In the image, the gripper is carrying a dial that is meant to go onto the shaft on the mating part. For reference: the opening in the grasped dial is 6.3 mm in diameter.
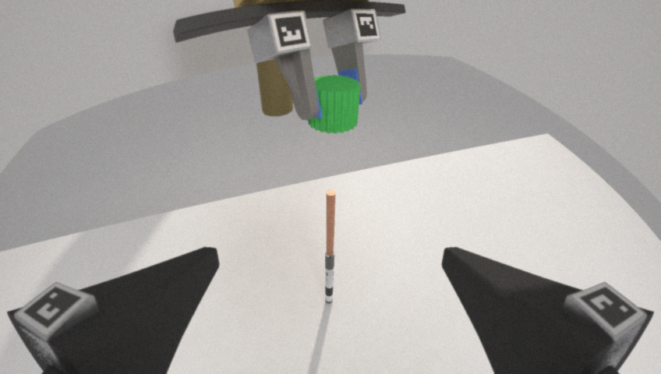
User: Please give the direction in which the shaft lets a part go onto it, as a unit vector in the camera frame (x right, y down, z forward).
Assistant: [-0.01, 0.75, 0.66]
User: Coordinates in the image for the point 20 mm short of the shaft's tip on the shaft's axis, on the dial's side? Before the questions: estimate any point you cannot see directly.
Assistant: (331, 166)
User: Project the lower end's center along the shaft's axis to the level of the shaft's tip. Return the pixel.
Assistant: (331, 194)
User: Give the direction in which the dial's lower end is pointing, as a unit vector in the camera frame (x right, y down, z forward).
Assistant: [-0.02, 0.75, 0.67]
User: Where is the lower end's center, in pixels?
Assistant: (332, 121)
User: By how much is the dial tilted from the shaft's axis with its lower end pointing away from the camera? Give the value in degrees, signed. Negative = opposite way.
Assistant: +0.8
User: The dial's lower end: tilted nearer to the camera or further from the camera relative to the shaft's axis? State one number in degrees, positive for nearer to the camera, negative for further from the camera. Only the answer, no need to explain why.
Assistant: -0.8
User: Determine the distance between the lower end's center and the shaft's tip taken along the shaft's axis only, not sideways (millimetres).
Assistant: 50
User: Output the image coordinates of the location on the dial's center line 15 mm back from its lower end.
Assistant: (333, 94)
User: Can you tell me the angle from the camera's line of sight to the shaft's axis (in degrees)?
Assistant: 47.9
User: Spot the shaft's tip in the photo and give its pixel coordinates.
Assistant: (331, 192)
